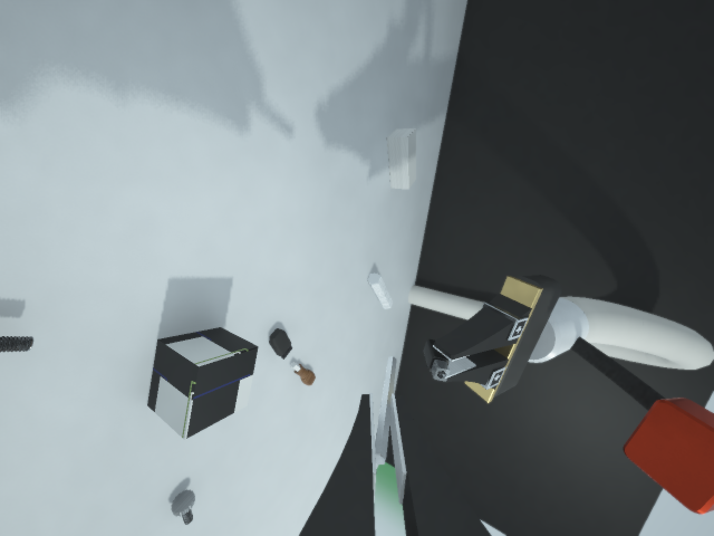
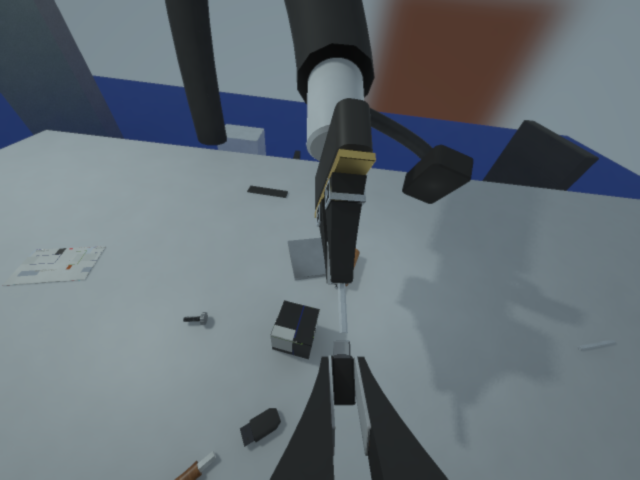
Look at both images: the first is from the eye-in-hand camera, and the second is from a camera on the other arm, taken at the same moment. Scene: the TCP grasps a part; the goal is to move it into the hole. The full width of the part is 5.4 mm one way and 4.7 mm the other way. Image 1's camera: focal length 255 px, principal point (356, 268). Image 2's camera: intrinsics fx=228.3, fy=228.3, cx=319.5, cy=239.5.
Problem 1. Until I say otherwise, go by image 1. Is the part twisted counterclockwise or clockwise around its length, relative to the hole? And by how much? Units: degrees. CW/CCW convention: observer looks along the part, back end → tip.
Unclear from this view: somewhere between 20 degrees clockwise and 7 degrees counterclockwise. I'd look again from closer, or from another side.

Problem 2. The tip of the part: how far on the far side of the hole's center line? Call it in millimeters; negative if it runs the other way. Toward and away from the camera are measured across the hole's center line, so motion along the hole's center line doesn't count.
-16.9

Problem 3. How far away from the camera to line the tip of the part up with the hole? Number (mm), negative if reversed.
16.9

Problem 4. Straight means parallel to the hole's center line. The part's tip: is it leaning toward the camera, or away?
away

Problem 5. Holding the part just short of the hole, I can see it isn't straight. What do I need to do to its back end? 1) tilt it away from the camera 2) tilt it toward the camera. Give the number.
1

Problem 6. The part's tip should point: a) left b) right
a

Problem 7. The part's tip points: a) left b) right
b
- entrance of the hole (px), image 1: (441, 374)
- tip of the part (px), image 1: (392, 359)
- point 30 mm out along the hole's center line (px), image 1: (456, 419)
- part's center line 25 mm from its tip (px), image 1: (388, 391)
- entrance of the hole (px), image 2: (341, 340)
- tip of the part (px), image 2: (343, 333)
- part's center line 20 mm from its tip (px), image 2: (342, 302)
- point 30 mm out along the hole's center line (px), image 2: (339, 283)
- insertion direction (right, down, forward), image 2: [0.00, 0.94, -0.33]
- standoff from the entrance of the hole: 1.8 mm
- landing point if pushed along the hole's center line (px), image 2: (343, 336)
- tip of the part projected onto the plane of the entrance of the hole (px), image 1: (392, 357)
